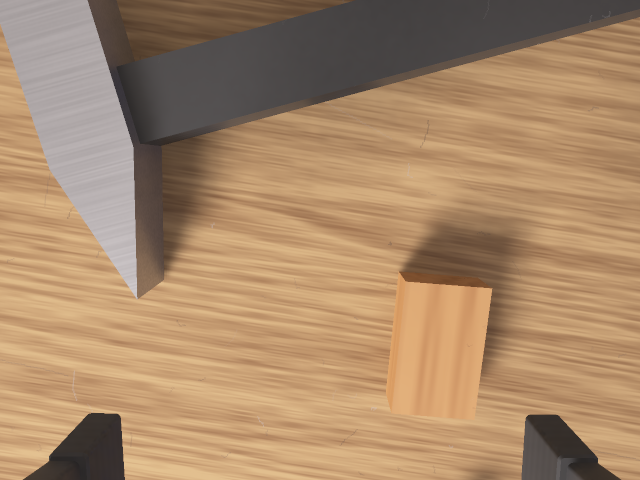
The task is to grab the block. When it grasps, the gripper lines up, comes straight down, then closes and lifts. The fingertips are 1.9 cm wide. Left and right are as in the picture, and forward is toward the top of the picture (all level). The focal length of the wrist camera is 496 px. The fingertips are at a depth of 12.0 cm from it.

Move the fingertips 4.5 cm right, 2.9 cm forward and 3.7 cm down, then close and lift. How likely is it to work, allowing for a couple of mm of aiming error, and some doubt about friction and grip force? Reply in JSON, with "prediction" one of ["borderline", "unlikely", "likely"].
{"prediction": "unlikely"}
